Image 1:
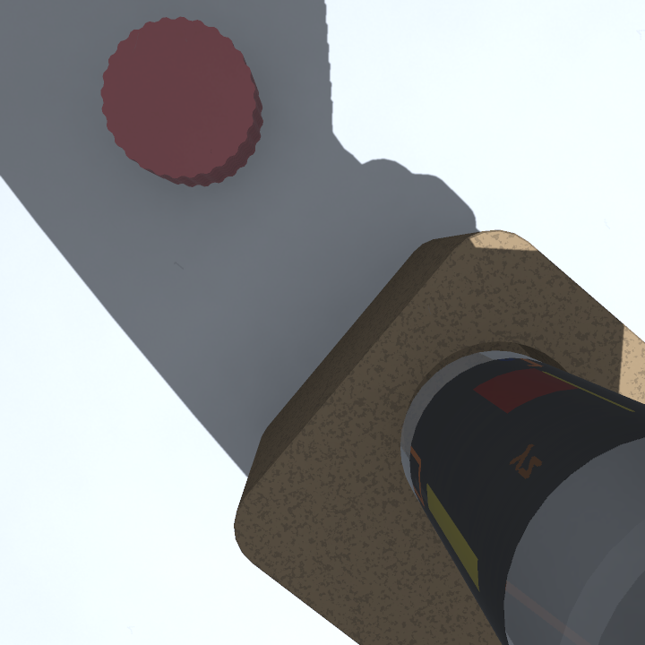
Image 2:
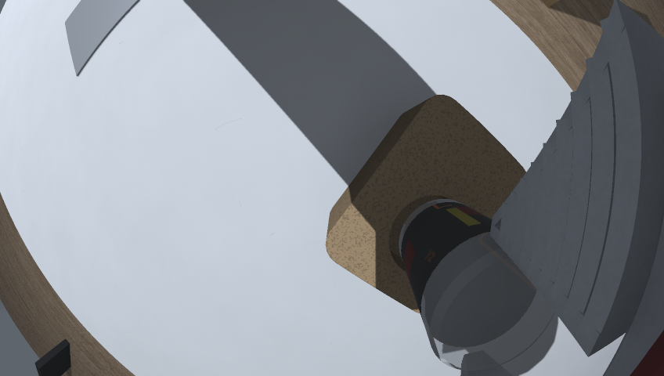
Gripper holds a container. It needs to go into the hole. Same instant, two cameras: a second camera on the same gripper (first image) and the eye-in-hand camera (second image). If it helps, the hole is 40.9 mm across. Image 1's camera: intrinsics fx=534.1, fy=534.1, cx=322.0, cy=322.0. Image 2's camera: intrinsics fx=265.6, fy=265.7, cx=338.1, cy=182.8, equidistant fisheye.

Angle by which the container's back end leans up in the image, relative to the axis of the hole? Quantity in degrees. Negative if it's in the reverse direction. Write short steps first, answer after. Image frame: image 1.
Leading end at (487, 438)
30 mm back along its center line: (562, 503)
If it were straight, that would be at (545, 501)
The difference has a component of 2.1 px down in the image
At about 5.98 px/mm, that's 2.1 / 5.98 = 0.4 mm
Its back end leans asin(0.4 / 30) = 1° that way, so its leading end points up in the image
Answer: -1

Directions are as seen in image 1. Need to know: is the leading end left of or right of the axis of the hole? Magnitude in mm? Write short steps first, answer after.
Leading end at (487, 438), hole at (495, 432)
Gap along the axis ≈ 3.9 mm
Pushed straight in, it lands at (482, 432)
Its miss has a component of 13.5 px left
Scale that way ≈ 4.5 px/mm
Offset = 13.5 / 4.5 = 3.0 mm
Answer: Left, 3.0 mm

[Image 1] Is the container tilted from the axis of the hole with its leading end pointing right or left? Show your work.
Leading end at (487, 438)
30 mm back along its center line: (562, 503)
If it were straight, that would be at (545, 501)
The difference has a component of 16.9 px right
At about 6.27 px/mm, that's 16.9 / 6.27 = 2.7 mm
Its back end leans asin(2.7 / 30) = 5° that way, so its leading end points left
Answer: Left
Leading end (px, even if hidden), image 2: (439, 239)
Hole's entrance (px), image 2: (430, 237)
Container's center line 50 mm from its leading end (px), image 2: (482, 291)
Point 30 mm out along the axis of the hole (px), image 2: (456, 262)
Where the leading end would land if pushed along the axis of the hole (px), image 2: (436, 237)

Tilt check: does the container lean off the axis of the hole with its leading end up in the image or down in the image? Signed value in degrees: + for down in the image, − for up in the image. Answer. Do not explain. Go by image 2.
0

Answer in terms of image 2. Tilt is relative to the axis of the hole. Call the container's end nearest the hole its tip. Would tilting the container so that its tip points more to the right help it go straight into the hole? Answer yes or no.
no
